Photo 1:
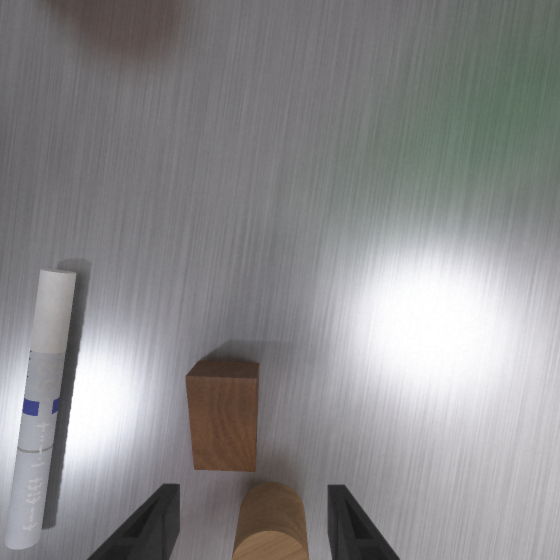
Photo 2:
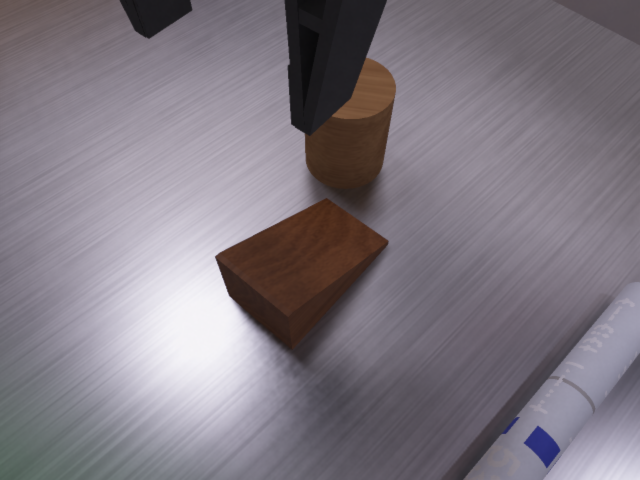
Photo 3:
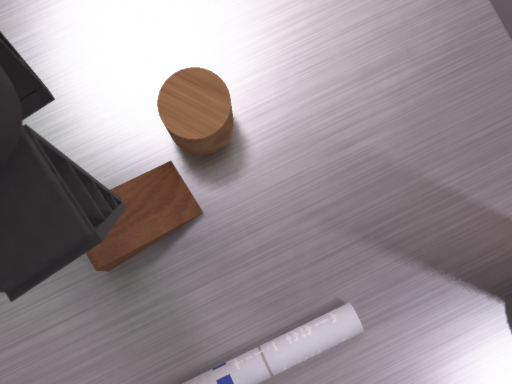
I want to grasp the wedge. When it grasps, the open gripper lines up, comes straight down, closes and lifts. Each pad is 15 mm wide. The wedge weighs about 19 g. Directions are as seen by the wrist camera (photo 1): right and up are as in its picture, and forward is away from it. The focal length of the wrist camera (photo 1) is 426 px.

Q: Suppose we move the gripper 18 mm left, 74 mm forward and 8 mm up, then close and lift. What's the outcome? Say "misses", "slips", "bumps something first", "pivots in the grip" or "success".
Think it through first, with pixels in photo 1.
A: Open fingertips: [179, 411] and [274, 411]
Their height above the table: 15 mm
Way in: clear.
The fingers overlap it by 9 mm from their tips.
Width at the pads: 31 mm
Once gripped, the pads press on it head-on.
Weight: about 19 g
Center of mass: [225, 407], 0 mm horizontally from the middle of where it's gripped
The pads can hold that.
Answer: success

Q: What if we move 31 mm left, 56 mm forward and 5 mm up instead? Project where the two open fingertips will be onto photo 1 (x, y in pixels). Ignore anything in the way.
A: [139, 430] and [243, 431]

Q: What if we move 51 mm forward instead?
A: [207, 445] and [314, 446]

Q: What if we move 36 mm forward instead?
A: [201, 459] and [317, 459]

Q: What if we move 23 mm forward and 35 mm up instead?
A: [194, 380] and [320, 380]

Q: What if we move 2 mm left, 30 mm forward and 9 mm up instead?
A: [193, 442] and [313, 443]

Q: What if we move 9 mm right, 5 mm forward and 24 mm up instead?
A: [210, 427] and [352, 428]

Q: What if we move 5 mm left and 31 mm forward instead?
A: [186, 464] and [306, 465]
